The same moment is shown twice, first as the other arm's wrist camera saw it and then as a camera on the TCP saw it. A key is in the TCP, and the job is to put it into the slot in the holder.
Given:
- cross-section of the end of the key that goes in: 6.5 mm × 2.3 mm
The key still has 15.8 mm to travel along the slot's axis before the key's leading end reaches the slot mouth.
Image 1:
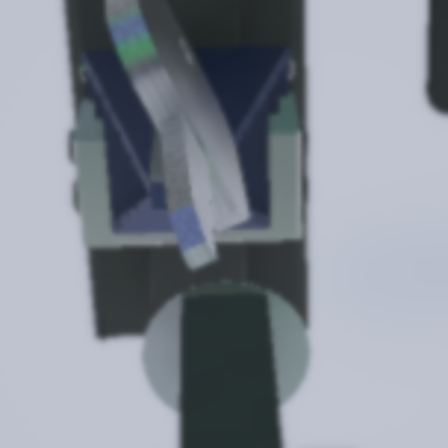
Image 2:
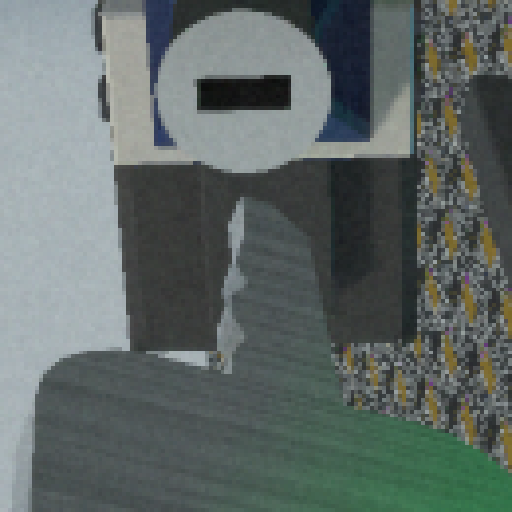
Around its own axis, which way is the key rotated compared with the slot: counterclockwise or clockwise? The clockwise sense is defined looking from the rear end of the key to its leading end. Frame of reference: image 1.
clockwise
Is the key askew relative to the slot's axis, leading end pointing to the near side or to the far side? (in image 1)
far side
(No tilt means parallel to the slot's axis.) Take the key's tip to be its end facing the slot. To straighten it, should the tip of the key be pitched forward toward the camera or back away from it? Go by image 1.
The tip should be pitched forward toward the camera.
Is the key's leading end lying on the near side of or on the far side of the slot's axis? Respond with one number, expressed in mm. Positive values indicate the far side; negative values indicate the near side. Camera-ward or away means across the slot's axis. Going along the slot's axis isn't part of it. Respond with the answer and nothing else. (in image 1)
-0.2
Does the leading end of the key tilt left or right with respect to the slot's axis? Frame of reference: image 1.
right
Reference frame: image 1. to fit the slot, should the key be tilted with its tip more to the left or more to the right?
left
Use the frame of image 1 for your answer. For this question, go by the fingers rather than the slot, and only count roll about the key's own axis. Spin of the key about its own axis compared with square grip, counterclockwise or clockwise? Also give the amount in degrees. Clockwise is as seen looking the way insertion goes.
22.9° clockwise
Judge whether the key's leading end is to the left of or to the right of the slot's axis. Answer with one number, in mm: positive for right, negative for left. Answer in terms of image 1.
-2.0
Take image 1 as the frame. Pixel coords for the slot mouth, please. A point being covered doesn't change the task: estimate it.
[226, 356]
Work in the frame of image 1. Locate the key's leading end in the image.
[199, 255]
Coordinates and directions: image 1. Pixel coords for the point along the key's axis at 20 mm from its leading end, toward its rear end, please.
[185, 150]
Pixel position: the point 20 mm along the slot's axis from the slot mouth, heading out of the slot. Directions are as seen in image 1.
[221, 234]
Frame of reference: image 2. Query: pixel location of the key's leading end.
[249, 214]
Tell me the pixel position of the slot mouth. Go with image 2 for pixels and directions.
[244, 93]
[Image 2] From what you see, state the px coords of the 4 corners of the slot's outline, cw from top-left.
[195, 77], [291, 74], [292, 109], [197, 112]
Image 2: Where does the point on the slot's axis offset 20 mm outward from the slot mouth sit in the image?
[244, 216]
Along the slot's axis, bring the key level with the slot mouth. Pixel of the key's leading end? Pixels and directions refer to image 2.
[248, 118]
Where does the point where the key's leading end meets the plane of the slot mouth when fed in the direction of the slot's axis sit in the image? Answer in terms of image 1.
[199, 354]
